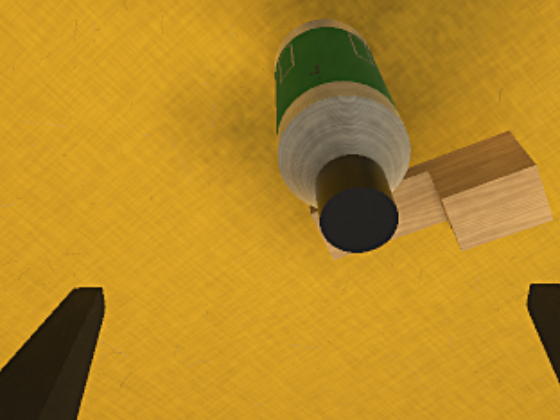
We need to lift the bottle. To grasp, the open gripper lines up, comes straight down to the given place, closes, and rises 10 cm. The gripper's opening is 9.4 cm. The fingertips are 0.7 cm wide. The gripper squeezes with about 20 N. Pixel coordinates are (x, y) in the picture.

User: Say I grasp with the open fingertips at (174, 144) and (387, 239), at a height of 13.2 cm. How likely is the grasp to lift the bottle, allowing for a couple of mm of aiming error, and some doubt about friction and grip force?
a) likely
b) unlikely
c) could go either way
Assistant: b
